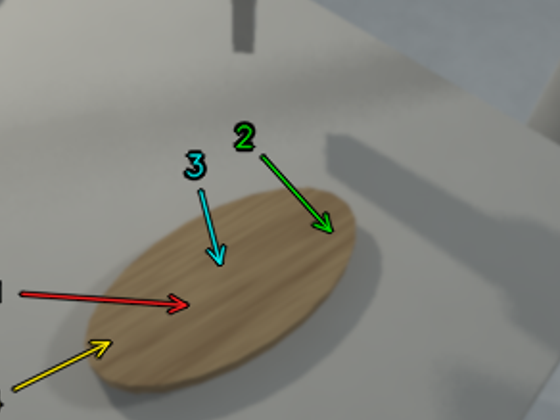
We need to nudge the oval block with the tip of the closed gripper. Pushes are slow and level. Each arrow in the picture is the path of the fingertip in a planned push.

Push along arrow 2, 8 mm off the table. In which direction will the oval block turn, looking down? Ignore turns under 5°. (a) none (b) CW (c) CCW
b
